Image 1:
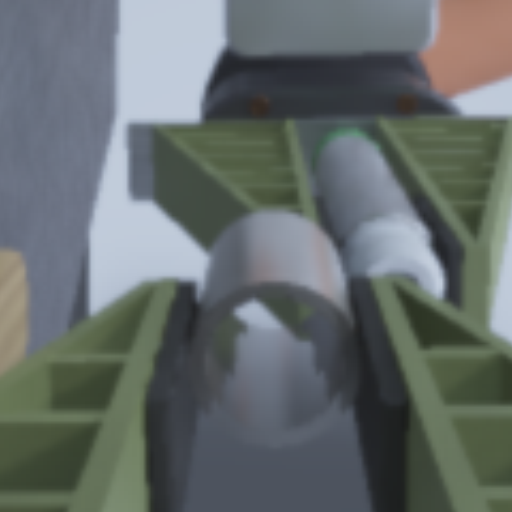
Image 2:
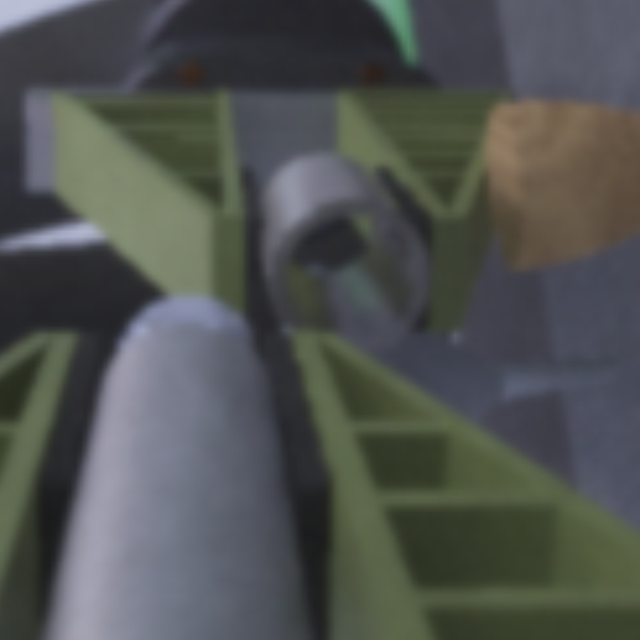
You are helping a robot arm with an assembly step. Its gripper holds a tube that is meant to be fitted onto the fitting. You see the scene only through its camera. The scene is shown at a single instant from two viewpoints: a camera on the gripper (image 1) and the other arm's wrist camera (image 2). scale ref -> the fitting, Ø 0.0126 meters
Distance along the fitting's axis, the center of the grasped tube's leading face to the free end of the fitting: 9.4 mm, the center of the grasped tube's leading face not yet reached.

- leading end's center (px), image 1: [273, 276]
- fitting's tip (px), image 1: [398, 293]
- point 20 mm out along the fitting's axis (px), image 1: [416, 339]
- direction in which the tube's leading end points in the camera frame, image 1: [0.01, -0.26, 0.97]
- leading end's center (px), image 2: [350, 279]
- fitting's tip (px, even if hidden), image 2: [189, 351]
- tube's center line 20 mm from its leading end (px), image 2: [333, 242]
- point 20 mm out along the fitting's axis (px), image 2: [191, 303]
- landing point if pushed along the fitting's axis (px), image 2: [360, 300]
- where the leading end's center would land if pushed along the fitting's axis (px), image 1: [273, 258]
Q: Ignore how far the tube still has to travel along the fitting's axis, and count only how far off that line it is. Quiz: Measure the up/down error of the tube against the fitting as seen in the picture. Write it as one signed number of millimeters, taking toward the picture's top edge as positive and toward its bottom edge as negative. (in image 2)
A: +4.9 mm
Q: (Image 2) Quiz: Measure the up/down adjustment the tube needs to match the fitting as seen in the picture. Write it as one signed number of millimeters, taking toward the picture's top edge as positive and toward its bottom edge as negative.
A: -4.9 mm
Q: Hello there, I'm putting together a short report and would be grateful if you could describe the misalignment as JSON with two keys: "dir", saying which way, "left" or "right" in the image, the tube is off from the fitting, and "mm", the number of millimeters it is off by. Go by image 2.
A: {"dir": "right", "mm": 15.8}
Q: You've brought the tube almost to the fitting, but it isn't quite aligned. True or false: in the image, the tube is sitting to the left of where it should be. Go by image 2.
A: False
